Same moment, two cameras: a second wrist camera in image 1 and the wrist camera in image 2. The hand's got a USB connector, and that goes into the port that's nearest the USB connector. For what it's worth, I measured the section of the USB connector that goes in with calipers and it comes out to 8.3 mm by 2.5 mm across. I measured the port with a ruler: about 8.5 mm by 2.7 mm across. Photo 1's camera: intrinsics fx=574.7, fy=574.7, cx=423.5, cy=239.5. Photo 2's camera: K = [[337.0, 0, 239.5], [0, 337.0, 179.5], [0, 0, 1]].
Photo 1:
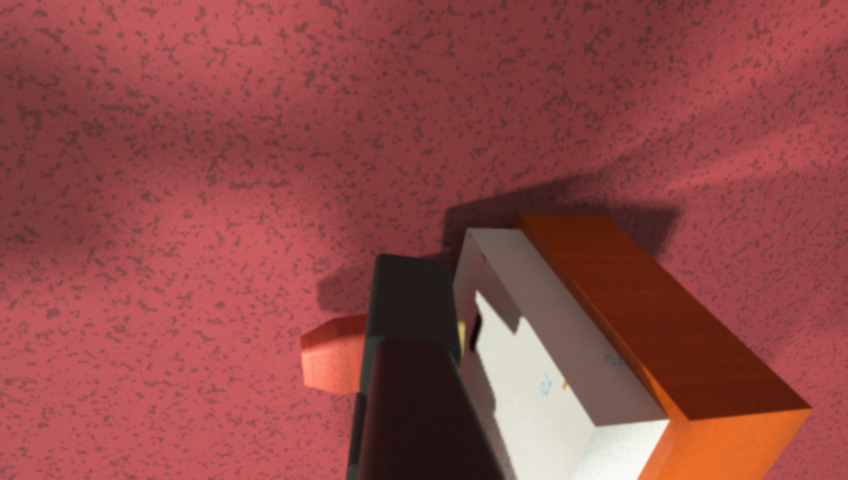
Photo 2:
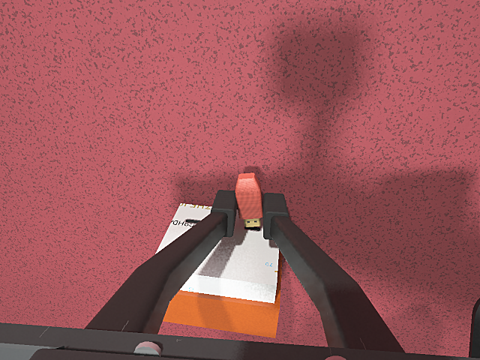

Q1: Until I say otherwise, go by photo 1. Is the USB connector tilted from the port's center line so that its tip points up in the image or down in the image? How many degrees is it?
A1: Up, 6 deg
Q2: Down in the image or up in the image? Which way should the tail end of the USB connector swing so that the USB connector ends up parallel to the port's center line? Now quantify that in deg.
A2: Up, 6 deg
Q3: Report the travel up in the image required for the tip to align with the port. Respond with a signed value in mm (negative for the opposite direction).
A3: 0.8
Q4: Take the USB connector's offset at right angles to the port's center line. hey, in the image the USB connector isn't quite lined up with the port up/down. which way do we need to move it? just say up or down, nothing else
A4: up
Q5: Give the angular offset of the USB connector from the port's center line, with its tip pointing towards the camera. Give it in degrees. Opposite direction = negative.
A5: 7
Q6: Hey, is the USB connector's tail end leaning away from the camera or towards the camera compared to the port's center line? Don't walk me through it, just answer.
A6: Away
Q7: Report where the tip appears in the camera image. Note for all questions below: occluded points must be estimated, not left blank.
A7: (462, 337)
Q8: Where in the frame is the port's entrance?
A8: (475, 332)
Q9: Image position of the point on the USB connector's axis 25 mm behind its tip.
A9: (324, 357)
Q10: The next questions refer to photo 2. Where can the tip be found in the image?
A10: (252, 225)
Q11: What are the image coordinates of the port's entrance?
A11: (252, 228)
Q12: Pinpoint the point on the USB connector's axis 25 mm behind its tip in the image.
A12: (247, 183)
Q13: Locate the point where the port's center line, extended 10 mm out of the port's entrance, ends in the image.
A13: (253, 213)
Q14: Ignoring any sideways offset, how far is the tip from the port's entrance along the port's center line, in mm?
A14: 3.1 mm
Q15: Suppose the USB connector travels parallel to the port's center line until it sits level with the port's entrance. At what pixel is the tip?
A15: (252, 230)
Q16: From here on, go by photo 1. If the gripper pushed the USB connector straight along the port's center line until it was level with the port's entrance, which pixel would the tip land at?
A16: (478, 337)
